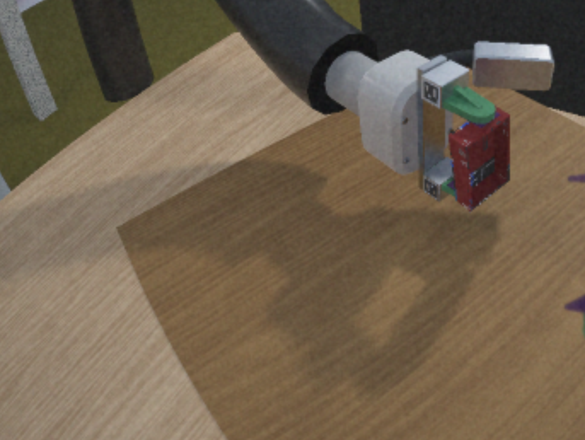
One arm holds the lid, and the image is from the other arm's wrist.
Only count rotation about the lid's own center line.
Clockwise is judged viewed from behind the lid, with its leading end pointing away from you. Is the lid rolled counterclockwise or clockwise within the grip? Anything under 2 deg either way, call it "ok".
clockwise

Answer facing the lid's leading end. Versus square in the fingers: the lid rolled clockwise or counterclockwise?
counterclockwise
